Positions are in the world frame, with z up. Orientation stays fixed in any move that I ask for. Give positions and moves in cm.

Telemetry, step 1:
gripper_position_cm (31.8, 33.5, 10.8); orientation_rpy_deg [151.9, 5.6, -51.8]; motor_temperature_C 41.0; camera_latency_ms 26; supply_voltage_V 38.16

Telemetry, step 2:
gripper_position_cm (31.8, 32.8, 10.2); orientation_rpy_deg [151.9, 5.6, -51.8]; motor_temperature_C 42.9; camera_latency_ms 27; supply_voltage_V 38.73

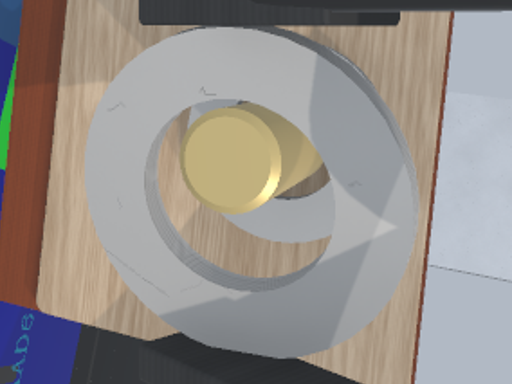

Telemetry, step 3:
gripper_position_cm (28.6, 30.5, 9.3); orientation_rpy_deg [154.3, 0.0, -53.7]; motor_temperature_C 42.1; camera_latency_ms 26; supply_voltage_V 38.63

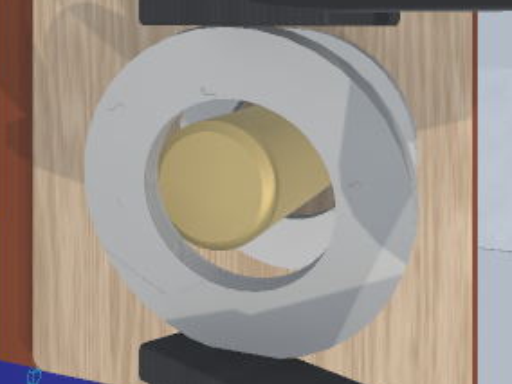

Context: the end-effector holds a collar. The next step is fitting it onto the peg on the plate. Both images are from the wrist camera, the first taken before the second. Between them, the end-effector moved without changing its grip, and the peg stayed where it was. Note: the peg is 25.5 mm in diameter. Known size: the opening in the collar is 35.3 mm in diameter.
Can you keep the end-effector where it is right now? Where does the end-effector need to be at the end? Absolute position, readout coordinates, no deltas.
(28.6, 30.5, 9.3)

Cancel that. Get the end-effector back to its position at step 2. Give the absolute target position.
(31.8, 32.8, 10.2)
